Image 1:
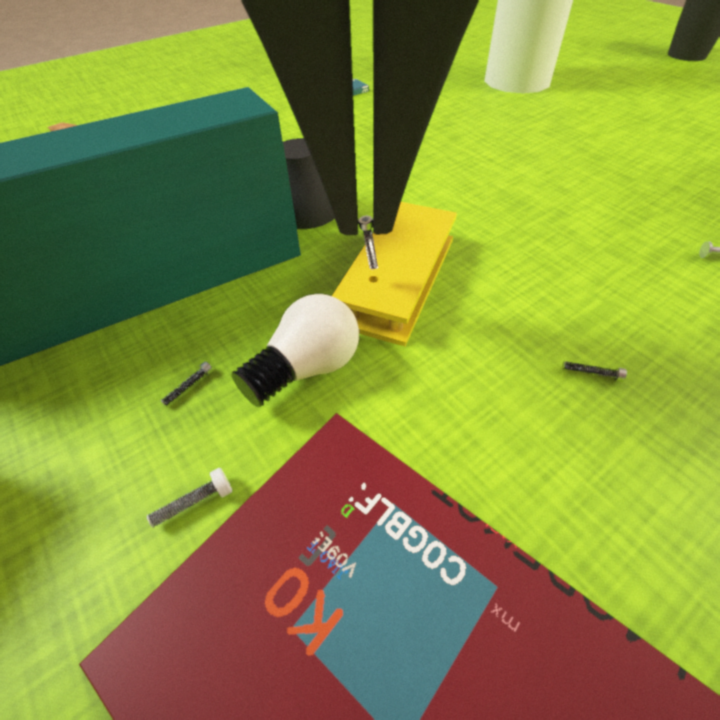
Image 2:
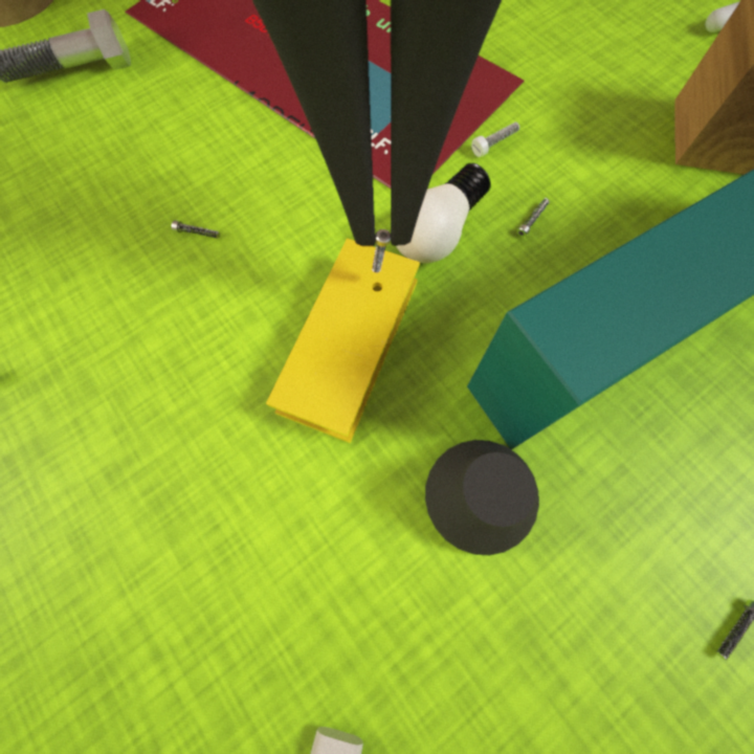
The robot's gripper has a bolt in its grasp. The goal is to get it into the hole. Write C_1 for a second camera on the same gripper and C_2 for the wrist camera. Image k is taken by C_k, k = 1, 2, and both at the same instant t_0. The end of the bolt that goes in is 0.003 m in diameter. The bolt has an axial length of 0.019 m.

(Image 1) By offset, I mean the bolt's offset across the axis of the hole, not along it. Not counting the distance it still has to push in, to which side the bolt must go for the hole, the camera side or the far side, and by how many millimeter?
To the far side, 2 mm.
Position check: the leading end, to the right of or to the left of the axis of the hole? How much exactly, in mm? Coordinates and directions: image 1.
0 mm
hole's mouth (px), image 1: (373, 279)
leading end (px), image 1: (373, 267)
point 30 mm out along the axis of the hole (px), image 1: (373, 204)
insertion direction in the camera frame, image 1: [0.02, 0.64, 0.77]
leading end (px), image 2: (376, 269)
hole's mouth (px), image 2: (377, 286)
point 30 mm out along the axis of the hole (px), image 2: (374, 234)
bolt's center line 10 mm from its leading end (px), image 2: (379, 252)
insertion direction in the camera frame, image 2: [0.02, 0.33, 0.94]
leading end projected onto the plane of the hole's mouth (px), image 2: (376, 280)
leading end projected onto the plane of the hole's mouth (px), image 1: (373, 283)
